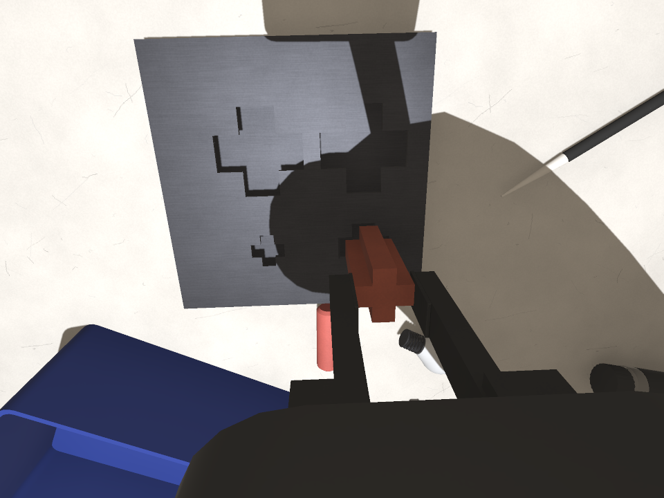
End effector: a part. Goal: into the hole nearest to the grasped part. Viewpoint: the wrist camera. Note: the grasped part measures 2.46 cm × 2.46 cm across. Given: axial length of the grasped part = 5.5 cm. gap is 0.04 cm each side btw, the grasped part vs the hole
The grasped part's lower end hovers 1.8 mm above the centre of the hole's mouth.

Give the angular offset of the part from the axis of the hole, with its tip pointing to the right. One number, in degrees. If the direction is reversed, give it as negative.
0
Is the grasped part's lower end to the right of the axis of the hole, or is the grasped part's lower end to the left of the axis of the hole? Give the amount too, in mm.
2.4 mm right
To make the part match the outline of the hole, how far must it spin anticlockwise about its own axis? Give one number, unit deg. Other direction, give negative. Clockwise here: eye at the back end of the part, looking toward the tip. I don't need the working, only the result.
0
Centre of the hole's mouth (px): (363, 247)
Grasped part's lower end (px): (368, 247)
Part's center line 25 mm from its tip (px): (374, 266)
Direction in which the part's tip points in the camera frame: [-0.03, -0.36, 0.93]
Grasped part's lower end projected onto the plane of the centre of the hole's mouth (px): (367, 246)
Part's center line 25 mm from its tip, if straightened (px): (374, 266)
